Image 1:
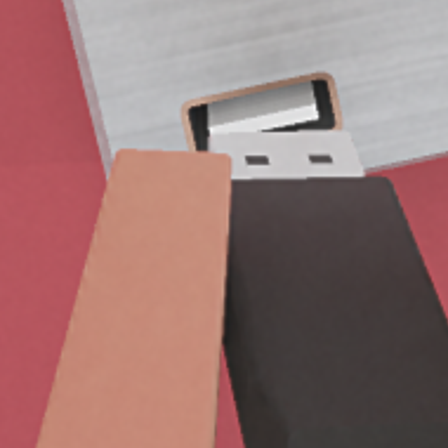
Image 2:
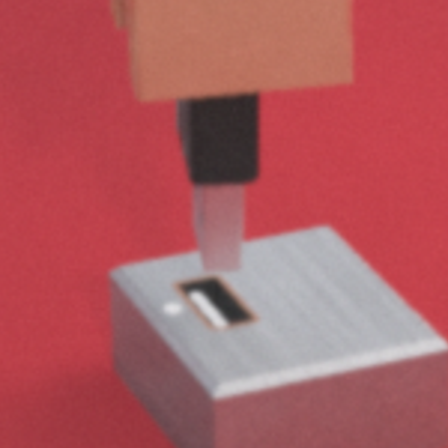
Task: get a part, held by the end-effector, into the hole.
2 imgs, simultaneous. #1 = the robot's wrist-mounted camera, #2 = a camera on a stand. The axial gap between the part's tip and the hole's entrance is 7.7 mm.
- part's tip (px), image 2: (217, 246)
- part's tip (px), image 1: (278, 154)
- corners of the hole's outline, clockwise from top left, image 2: (176, 284), (215, 276), (255, 320), (214, 328)
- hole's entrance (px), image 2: (215, 302)
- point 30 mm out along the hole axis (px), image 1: (281, 292)
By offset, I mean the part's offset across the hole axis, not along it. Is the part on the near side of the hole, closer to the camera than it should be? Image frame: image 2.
Yes
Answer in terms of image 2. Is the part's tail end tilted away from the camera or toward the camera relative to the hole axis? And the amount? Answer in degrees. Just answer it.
toward, 4.3°
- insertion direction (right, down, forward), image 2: [0.03, 0.91, 0.41]
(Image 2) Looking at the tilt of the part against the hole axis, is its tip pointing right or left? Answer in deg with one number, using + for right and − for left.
-1.7
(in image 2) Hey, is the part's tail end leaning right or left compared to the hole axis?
right
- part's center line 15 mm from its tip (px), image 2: (217, 133)
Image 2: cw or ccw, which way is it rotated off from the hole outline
cw
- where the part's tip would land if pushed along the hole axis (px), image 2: (218, 305)
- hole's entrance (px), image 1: (262, 117)
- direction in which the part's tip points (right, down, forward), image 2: [0.00, 0.88, 0.48]
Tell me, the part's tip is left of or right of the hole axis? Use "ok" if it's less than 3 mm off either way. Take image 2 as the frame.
ok
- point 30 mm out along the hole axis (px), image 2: (208, 67)
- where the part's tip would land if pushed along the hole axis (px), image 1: (273, 114)
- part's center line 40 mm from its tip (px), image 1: (356, 409)
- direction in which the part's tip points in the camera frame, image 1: [-0.19, -0.27, 0.94]
